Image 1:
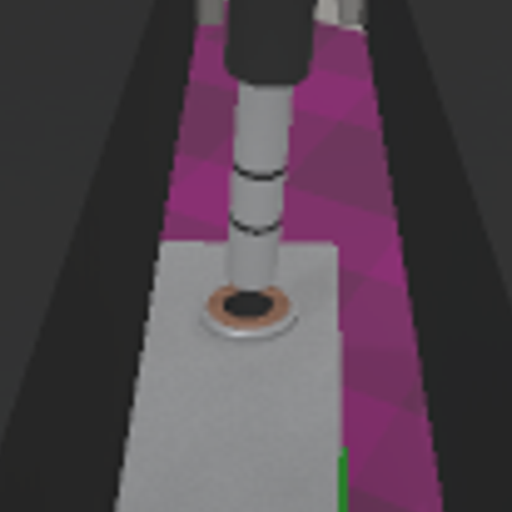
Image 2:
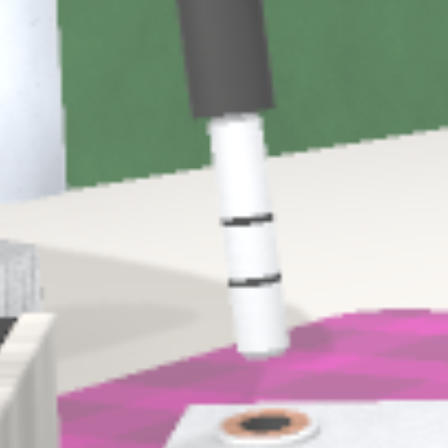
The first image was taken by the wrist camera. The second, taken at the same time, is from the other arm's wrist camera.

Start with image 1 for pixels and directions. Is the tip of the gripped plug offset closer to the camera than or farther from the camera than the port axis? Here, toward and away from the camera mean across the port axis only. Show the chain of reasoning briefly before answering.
Image 1: tip at (250, 280), port at (248, 304)
Image 2: tip at (264, 355), port at (265, 423)
Let g be the gap along the axis, d the offset away from image 1's camera, and s the offset to the right in image 1
s ≈ 0.2 mm
In image 1 it looks 2.9 mm out along the axis: 0.85 g + 0.52 d = 2.9
In image 2 it looks 8.4 mm out along the axis: 0.95 g - 0.31 d + 0.04 s = 8.4
Solving: g = 6.9 mm, d = -5.8 mm
Answer: closer
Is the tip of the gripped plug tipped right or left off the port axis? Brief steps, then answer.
Tip at (250, 280)
30 mm back along its center line: (267, 65)
If it were straight, that would be at (249, 50)
The difference has a component of 17.8 px right
At about 8.46 px/mm, that's 17.8 / 8.46 = 2.1 mm
Its back end leans asin(2.1 / 30) = 4° that way, so its tip points left
Answer: left
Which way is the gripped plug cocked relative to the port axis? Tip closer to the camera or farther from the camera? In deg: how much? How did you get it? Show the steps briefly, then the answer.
If it were straight, the gripped plug would be seen about 59° from end-on
It's seen about 52° from end-on
Its back end leans 59 - 52 = 7° closer to the camera, so its tip points farther from the camera
Answer: farther, 7 degrees
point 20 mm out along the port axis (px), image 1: (247, 160)
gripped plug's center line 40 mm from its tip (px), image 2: (223, 30)
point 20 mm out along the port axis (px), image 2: (254, 264)
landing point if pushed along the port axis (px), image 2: (268, 408)
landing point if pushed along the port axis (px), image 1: (250, 330)
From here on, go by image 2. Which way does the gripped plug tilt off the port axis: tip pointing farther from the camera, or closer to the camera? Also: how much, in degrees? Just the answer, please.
closer, 8 degrees
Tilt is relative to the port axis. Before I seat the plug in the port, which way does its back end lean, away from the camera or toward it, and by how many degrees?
Away from the camera, by 8 degrees.
